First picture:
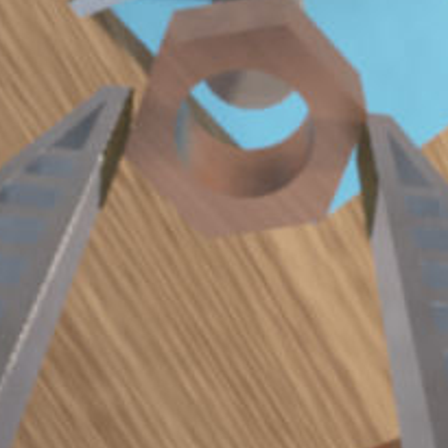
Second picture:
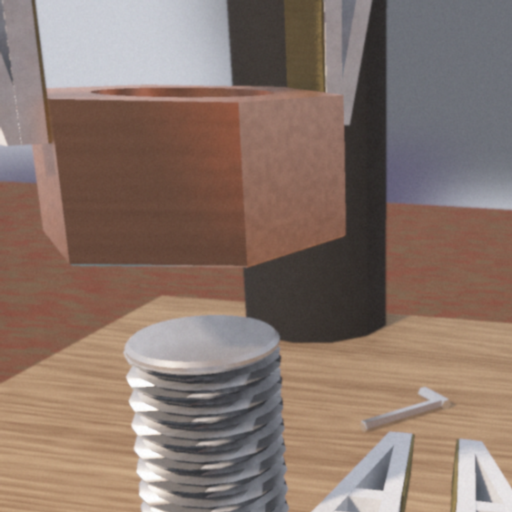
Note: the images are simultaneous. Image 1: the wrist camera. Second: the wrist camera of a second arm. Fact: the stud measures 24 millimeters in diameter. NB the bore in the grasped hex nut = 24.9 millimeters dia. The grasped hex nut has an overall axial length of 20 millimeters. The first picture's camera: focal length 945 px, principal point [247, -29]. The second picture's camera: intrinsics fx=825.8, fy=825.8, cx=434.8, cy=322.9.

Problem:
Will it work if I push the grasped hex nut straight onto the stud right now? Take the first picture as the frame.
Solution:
Yes. It's lined up and straight, so push it straight on.
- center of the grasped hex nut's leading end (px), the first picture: [248, 91]
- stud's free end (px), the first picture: [252, 61]
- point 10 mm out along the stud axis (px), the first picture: [250, 79]
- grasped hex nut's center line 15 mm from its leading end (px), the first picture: [245, 122]
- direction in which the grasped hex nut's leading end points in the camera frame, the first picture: [0.04, -0.26, 0.97]
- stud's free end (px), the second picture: [203, 336]
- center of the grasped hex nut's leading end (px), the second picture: [195, 234]
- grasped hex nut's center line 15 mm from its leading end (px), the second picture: [188, 131]
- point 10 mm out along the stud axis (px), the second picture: [199, 273]
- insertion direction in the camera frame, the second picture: [-0.02, 0.95, 0.32]
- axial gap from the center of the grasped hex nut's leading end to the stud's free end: 16.0 mm
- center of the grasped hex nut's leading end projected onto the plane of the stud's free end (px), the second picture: [203, 336]
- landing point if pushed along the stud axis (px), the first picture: [251, 62]
